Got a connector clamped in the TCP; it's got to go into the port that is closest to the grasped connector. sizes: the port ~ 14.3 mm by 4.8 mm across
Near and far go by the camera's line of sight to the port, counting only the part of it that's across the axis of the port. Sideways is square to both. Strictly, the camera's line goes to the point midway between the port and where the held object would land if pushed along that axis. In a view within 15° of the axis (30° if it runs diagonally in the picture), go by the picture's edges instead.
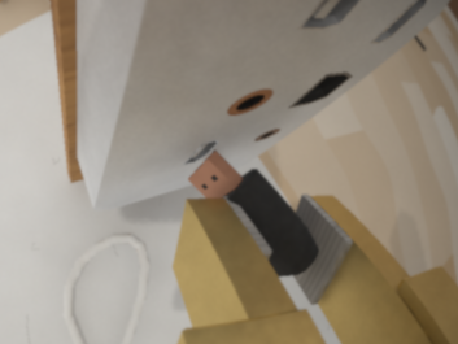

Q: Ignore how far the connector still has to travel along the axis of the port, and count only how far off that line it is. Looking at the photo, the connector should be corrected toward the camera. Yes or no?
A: No

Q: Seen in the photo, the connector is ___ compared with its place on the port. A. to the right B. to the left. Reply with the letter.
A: B

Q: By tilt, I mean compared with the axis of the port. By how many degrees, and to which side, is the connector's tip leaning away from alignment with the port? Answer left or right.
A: 25 degrees, left
